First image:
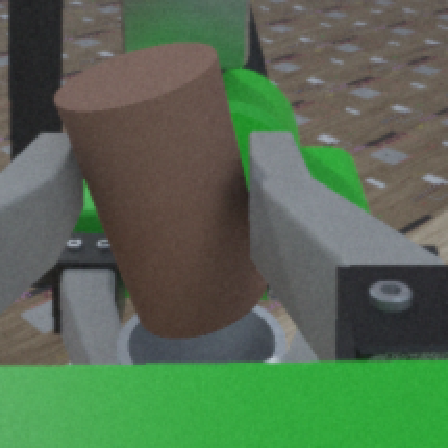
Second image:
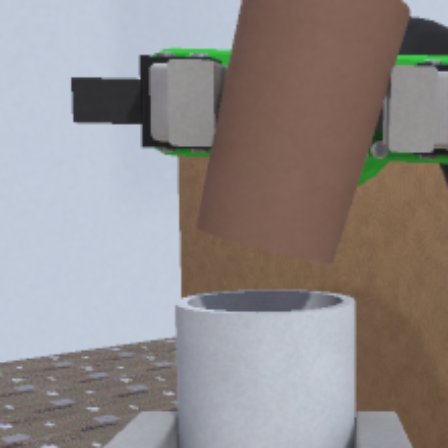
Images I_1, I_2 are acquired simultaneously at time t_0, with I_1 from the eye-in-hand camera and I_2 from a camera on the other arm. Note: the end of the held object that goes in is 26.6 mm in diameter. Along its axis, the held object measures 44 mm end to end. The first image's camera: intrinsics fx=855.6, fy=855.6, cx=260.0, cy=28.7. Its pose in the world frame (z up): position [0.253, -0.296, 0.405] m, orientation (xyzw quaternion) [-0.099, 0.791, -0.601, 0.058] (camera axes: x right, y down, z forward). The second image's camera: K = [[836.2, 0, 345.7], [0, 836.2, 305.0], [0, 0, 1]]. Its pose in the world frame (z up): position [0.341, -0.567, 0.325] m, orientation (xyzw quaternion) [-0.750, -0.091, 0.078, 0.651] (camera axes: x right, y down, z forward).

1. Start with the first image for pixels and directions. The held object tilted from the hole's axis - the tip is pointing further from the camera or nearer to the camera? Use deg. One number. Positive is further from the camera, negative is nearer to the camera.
+1

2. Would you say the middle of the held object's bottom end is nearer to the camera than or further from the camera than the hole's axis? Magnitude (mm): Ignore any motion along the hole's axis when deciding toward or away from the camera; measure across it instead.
0 mm
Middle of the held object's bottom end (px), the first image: [202, 294]
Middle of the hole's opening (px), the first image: [202, 341]
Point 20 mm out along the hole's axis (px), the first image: [203, 245]
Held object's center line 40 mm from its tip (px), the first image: [143, 96]
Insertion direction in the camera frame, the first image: [-0.03, 0.96, 0.27]
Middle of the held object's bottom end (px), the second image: [265, 244]
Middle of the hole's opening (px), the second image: [265, 300]
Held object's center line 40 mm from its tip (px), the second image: [323, 16]
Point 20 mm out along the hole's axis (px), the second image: [264, 186]
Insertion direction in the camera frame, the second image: [0.00, 0.99, 0.14]
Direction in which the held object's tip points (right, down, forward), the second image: [-0.26, 0.96, 0.11]
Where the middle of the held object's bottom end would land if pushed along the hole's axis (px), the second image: [265, 300]
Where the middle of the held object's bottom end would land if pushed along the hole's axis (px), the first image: [202, 340]
